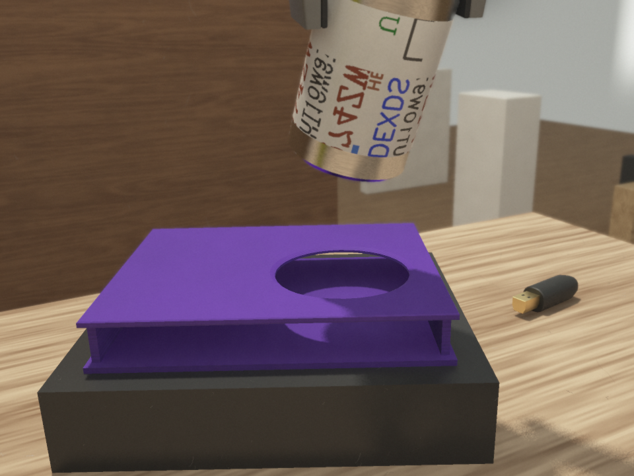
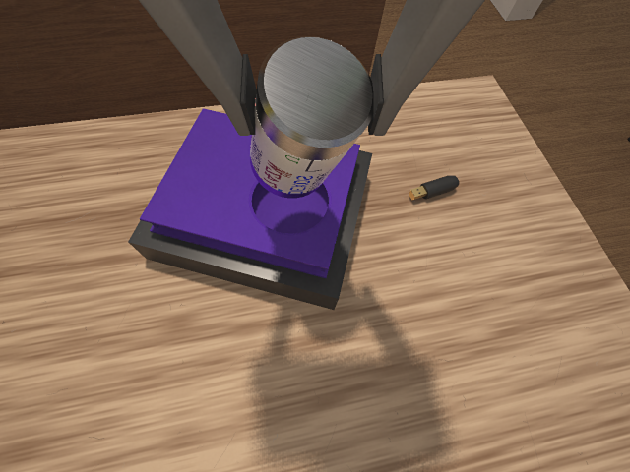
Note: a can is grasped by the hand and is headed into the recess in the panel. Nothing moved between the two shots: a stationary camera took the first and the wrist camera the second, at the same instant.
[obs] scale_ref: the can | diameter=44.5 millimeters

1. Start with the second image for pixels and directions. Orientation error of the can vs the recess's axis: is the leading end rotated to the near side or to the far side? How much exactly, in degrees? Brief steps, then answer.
Leading end at (289, 161)
50 mm back along its center line: (308, 116)
If it were straight, that would be at (287, 87)
The difference has a component of 23.9 px to the near side
At about 1.7 px/mm, that's 23.9 / 1.7 = 14.1 mm
Its back end leans asin(14.1 / 50) = 16° that way, so its leading end points to the far side
So: 16° to the far side
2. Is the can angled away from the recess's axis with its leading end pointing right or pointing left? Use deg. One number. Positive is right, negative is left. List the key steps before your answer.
Leading end at (289, 161)
50 mm back along its center line: (308, 116)
If it were straight, that would be at (287, 87)
The difference has a component of 19.7 px right
At about 2.35 px/mm, that's 19.7 / 2.35 = 8.4 mm
Its back end leans asin(8.4 / 50) = 10° that way, so its leading end points left
So: -10
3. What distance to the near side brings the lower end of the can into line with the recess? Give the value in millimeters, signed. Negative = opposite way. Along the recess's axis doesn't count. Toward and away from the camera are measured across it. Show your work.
The second image: leading end at (289, 161), recess at (290, 198)
The first image: leading end at (345, 155), recess at (341, 269)
Let g be the gap along the axis, d the offset away from the second image's camera, and s the offset to the right in the second image
s ≈ 0.2 mm
In the second image it looks 20.8 mm out along the axis: 0.53 g + 0.85 d = 20.8
In the first image it looks 42.2 mm out along the axis: 0.93 g + 0.34 d + 0.12 s = 42.2
Solving: g = 47.2 mm, d = -4.9 mm
So: -4.9
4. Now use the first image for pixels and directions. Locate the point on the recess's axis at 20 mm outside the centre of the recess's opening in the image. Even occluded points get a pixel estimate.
(341, 221)
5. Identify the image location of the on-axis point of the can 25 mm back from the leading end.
(363, 91)
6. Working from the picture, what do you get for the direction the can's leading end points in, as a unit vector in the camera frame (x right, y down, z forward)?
[-0.22, 0.84, 0.50]
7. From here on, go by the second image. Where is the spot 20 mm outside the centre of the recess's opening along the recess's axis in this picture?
(289, 181)
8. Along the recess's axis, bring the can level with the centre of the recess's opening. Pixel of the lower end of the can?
(290, 204)
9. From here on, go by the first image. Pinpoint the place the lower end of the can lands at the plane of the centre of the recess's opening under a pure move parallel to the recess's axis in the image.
(346, 273)
